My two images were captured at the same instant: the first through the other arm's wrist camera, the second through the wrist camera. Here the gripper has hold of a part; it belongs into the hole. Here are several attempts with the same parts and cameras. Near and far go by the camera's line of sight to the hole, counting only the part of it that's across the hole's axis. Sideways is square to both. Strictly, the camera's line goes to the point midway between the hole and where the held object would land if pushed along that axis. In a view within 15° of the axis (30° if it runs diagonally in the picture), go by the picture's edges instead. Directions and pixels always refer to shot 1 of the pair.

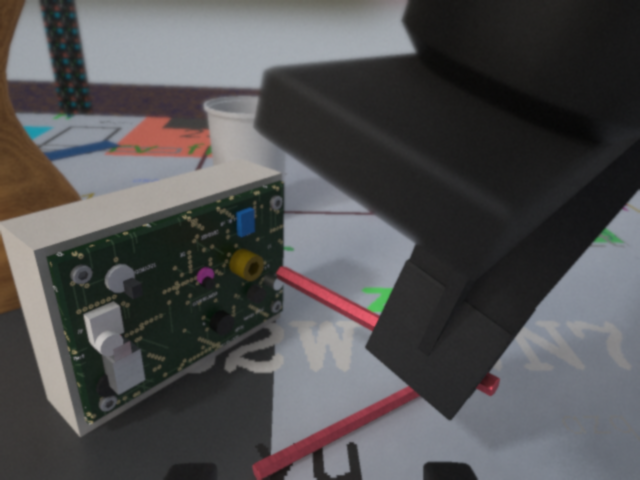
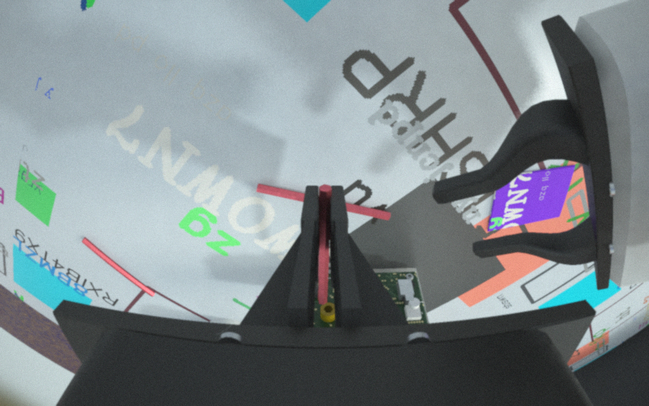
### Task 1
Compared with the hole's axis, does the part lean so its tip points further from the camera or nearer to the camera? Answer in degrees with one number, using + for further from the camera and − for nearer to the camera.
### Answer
+1
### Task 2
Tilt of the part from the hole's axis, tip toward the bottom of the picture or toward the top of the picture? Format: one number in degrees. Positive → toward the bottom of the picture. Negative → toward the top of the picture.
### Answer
-1
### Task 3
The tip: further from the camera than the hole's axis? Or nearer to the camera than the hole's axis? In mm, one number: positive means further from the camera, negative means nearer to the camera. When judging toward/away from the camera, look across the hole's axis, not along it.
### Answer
+1.6
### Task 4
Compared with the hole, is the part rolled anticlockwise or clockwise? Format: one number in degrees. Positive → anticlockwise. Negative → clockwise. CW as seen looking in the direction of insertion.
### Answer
-18
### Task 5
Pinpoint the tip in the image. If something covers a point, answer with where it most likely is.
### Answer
(280,272)
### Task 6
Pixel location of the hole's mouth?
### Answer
(253,268)
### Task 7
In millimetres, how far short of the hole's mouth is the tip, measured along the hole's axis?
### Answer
9.1 mm

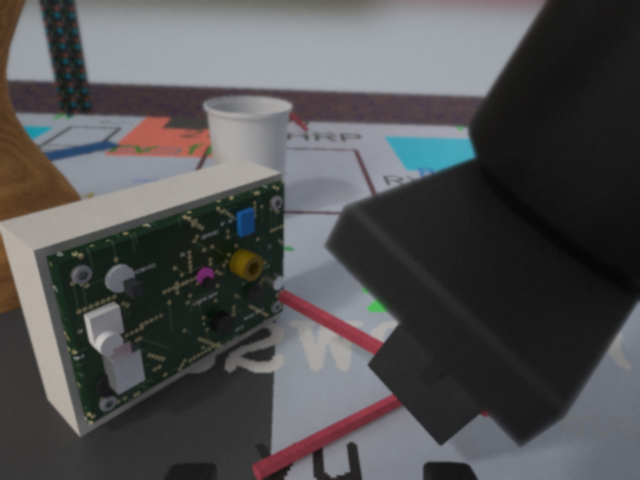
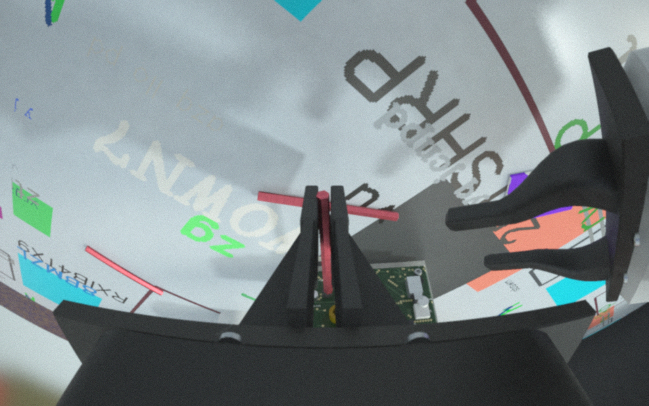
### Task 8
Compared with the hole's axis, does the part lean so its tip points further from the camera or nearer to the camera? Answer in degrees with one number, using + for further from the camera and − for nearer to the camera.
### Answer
0
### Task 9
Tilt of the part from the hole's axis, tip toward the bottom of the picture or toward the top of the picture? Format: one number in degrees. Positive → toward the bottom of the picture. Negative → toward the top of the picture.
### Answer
0
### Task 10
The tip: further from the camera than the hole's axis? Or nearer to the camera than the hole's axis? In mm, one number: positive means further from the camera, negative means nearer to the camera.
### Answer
+8.8
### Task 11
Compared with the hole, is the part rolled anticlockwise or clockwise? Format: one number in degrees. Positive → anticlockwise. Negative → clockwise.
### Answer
+15
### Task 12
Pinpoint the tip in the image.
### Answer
(282,295)
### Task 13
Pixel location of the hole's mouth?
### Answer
(253,268)
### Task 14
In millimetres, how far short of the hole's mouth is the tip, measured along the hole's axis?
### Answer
8.6 mm

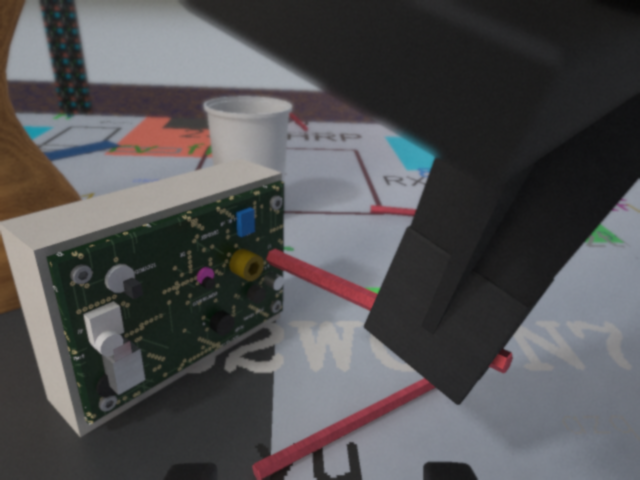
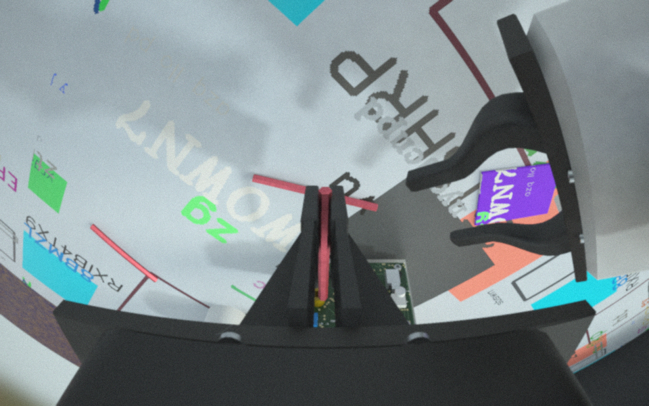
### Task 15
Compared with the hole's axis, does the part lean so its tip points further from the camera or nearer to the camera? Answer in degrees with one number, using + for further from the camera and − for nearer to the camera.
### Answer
+2
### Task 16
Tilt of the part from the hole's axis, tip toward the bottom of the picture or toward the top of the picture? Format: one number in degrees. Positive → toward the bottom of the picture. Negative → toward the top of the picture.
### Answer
+1
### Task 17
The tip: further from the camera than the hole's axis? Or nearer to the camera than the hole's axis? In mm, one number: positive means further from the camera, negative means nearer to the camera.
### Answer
-9.4
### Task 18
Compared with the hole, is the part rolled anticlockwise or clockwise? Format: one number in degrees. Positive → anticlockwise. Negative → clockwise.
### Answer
+2
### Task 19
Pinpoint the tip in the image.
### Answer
(271,256)
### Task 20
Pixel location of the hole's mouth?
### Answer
(253,268)
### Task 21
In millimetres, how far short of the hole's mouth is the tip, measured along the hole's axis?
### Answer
11.9 mm

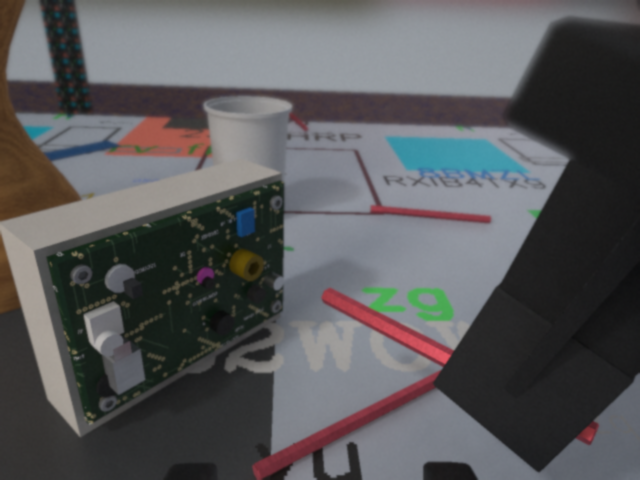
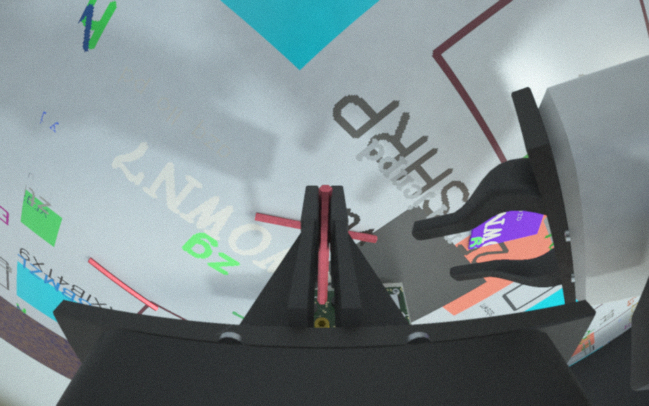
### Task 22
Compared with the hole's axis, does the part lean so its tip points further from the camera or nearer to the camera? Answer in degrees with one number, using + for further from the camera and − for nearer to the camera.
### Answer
+1
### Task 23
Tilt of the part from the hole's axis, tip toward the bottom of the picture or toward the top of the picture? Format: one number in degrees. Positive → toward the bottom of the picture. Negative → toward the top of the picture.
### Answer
-1
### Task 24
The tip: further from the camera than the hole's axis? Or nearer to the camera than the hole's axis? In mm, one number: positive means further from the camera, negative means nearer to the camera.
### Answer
-2.4
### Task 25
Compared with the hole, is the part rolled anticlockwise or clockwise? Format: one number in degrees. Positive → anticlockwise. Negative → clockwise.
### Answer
-3
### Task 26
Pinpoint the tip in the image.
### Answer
(326,294)
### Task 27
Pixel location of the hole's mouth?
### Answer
(253,268)
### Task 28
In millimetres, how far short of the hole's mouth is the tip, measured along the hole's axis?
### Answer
29.8 mm
